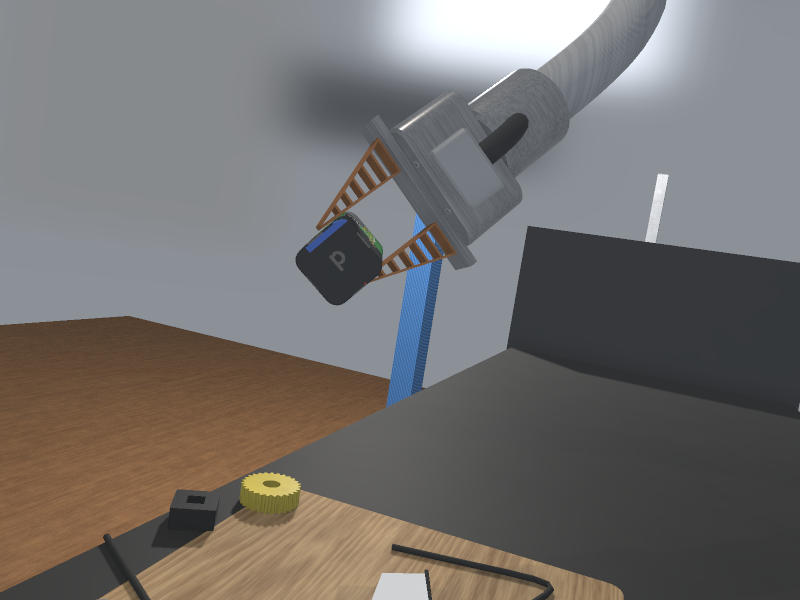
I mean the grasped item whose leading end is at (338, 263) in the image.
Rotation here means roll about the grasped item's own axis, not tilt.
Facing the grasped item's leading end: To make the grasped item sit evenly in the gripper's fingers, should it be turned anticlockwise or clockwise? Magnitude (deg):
Clockwise, 5 deg
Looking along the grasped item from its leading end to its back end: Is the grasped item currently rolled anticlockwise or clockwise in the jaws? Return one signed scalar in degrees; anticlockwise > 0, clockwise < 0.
+5
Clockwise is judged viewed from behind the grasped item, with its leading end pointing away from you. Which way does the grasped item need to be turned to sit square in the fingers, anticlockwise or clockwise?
Anticlockwise
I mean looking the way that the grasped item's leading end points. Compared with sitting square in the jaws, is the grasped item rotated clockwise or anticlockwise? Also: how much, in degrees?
Clockwise, 5 deg
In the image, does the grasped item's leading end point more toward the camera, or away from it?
Toward
